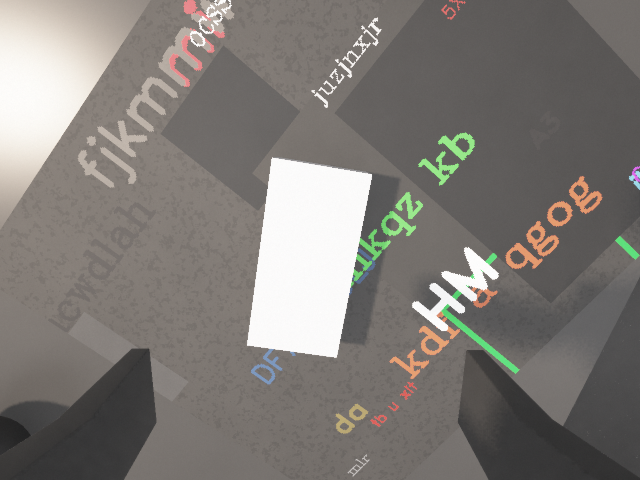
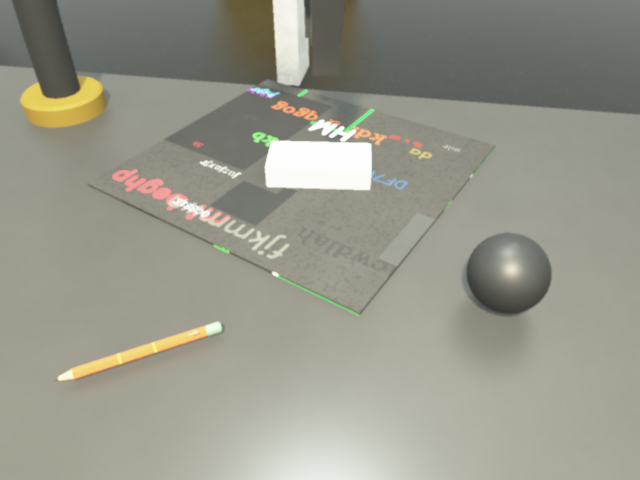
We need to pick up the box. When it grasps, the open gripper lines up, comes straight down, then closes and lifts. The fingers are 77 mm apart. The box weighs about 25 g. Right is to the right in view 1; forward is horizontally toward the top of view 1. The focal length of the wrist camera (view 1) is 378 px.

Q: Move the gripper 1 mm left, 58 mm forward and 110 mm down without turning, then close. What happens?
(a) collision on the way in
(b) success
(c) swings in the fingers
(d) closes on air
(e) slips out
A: e
